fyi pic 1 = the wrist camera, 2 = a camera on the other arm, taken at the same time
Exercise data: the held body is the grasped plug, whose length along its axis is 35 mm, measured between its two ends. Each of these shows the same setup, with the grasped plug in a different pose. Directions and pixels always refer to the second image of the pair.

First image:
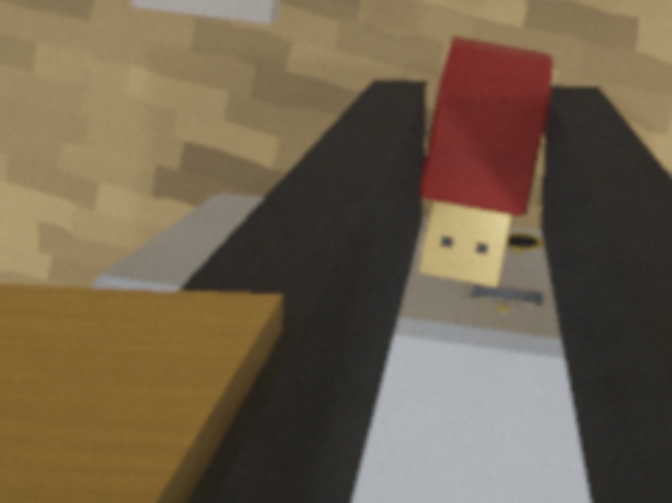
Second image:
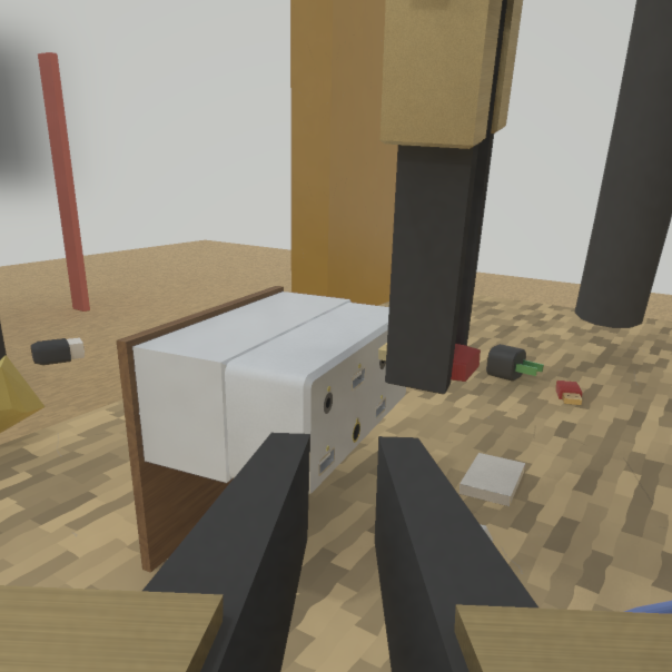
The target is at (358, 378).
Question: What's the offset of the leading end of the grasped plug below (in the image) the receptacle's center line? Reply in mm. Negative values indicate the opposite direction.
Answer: -13.3

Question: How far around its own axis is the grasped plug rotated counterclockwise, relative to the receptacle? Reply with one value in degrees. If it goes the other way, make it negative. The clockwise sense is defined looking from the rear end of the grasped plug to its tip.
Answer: 8

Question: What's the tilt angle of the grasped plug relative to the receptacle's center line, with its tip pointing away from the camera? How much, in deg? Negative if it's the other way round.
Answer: 7

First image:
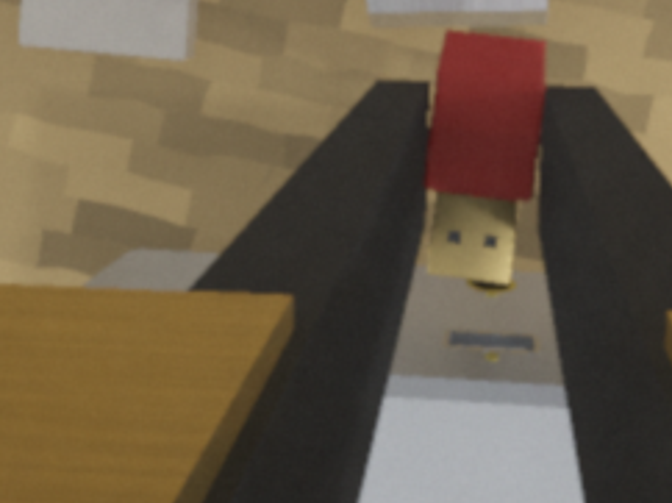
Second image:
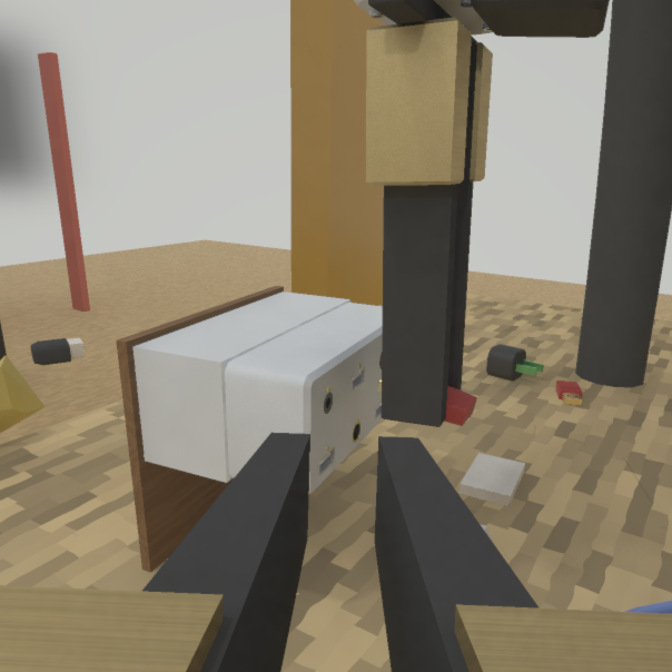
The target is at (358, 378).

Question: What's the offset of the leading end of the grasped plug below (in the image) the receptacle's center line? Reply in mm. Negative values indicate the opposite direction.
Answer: -0.7

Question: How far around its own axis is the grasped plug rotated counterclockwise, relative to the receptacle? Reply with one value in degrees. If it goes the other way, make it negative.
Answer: 0

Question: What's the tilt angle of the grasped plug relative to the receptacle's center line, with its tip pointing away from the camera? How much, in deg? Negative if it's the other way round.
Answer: 0

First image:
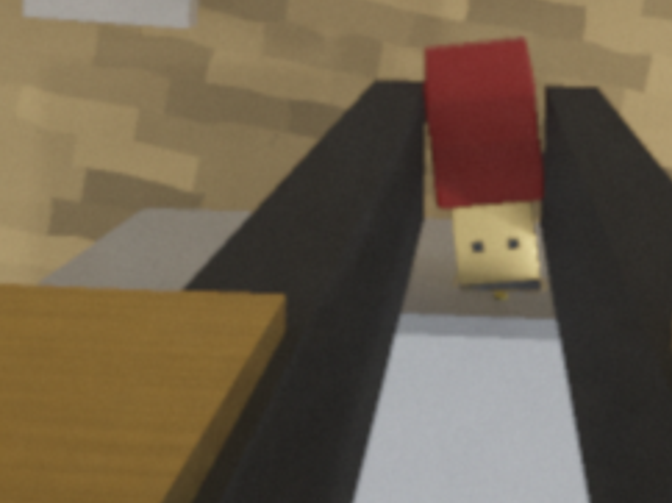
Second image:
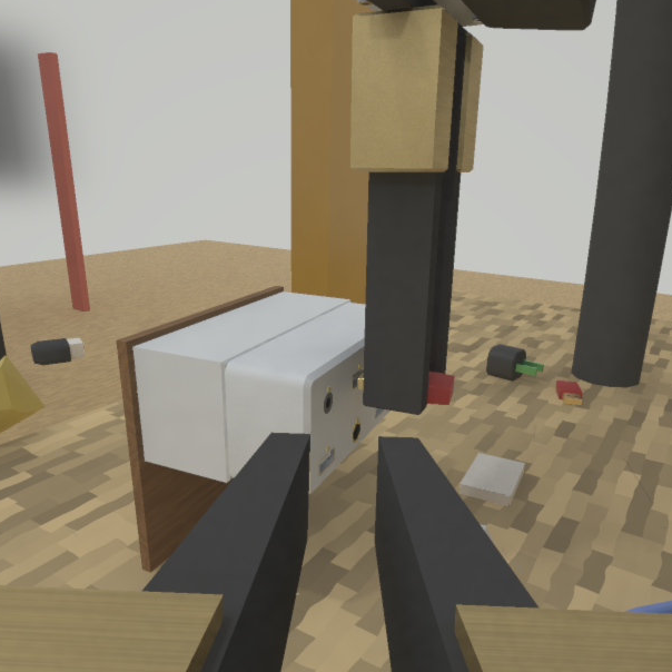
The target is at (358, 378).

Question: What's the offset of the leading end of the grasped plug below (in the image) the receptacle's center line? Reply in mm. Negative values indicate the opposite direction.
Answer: 0.0

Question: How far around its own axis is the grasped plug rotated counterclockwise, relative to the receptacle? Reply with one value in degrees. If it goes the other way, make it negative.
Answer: 0

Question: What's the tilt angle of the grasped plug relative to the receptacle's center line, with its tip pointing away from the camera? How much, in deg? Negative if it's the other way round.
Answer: -7
